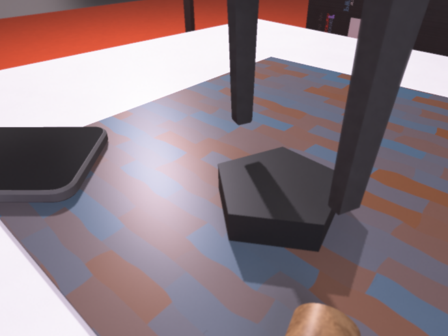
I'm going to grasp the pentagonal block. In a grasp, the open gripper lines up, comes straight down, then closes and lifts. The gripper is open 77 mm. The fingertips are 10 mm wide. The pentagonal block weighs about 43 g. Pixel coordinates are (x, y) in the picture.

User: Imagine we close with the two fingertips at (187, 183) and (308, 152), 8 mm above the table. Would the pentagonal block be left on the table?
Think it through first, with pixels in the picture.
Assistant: Way in: clear.
The fingers overlap it by 8 mm from their tips.
Width at the pads: 43 mm
Once gripped, the pads press on it about 20° from head-on.
Weight: about 43 g
Center of mass: (277, 194), 27 mm horizontally from the middle of where it's gripped
The pads can hold that.
Answer: No.
